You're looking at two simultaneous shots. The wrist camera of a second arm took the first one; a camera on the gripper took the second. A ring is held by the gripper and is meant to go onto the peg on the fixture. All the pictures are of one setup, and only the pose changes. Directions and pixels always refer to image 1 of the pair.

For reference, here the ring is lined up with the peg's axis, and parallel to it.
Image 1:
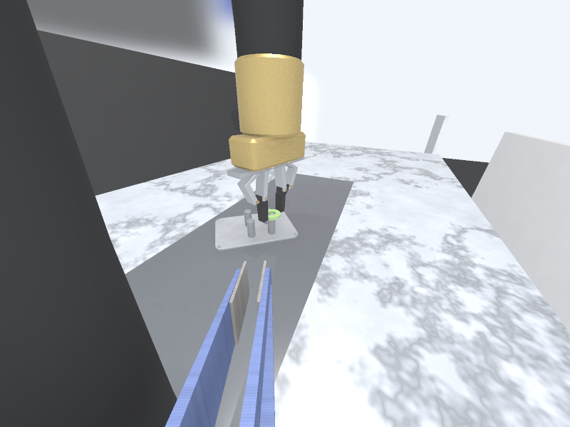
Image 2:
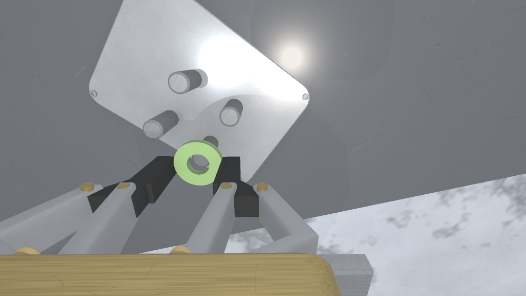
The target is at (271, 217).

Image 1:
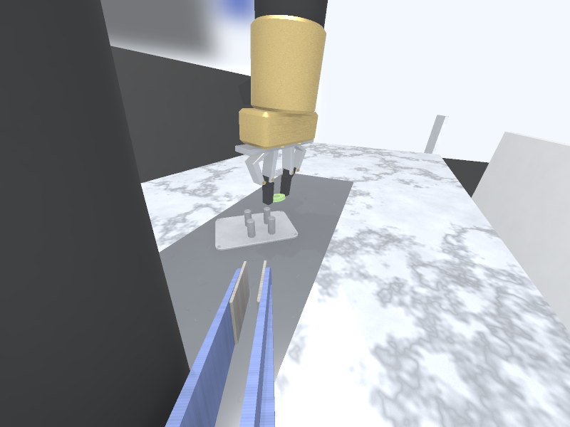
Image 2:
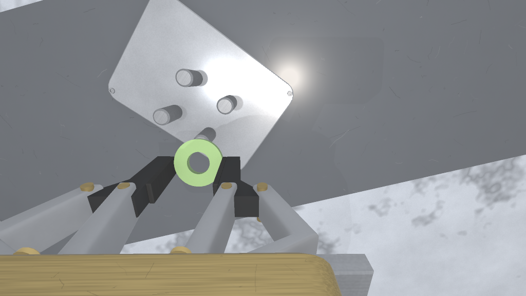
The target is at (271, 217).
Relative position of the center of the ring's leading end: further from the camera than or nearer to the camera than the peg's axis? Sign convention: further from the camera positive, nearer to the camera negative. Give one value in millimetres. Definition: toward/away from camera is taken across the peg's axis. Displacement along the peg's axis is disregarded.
2.7
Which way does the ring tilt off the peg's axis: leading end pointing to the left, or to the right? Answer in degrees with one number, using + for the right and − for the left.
7
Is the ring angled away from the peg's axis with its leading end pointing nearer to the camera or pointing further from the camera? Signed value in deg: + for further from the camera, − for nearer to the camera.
-8
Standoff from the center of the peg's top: 28.7 mm

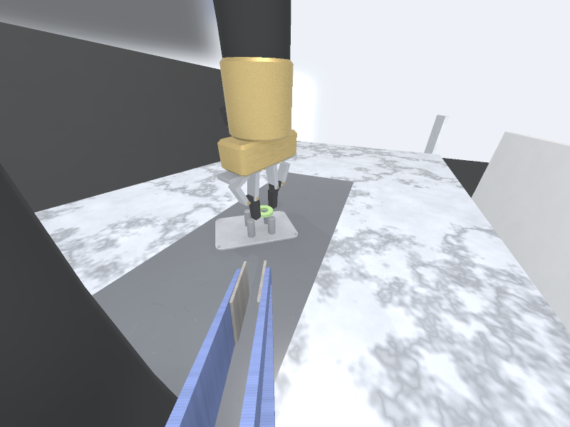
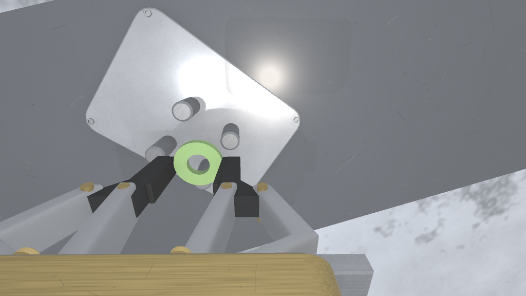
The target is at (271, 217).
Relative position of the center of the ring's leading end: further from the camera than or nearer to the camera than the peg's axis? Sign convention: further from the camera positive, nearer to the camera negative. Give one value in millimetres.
10.7
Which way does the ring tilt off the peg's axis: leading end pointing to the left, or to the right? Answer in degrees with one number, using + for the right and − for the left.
-2
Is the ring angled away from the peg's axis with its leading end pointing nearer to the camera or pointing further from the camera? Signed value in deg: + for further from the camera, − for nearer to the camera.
6
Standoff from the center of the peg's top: 3.2 mm

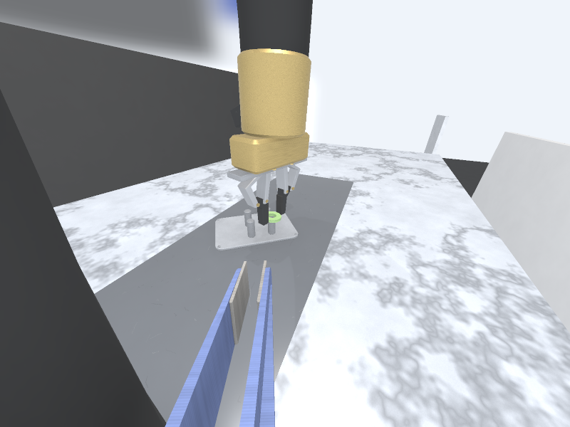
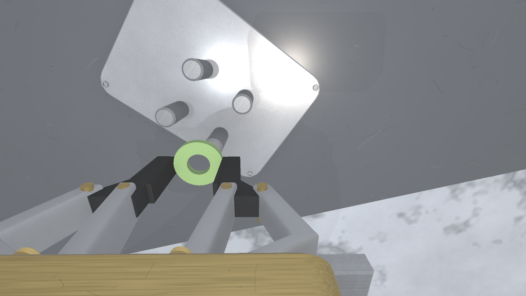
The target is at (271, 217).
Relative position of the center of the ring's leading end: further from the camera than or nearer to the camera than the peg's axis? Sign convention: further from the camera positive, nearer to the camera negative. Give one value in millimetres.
-9.9
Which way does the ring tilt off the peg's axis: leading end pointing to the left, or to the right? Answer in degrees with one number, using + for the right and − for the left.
-5
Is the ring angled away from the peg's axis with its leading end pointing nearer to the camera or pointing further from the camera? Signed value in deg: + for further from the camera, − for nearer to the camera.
-1
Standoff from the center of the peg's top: 4.1 mm

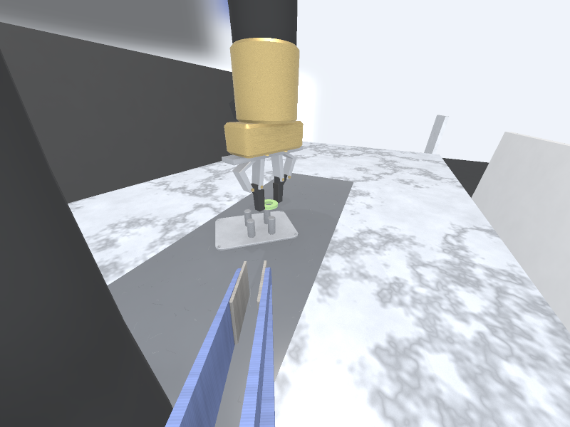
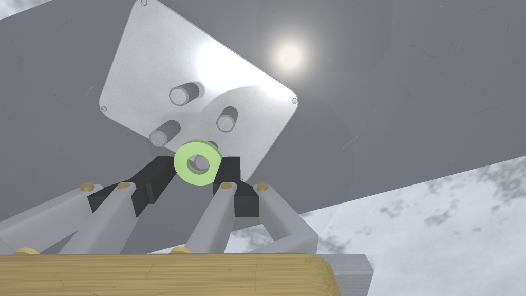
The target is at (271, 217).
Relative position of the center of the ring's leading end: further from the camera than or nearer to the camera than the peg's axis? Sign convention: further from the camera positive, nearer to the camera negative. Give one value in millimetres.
8.3
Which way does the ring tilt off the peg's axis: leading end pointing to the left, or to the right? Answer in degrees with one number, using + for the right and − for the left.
0
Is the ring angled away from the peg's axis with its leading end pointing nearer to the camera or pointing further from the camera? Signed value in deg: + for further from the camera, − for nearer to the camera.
0
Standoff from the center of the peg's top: 15.5 mm
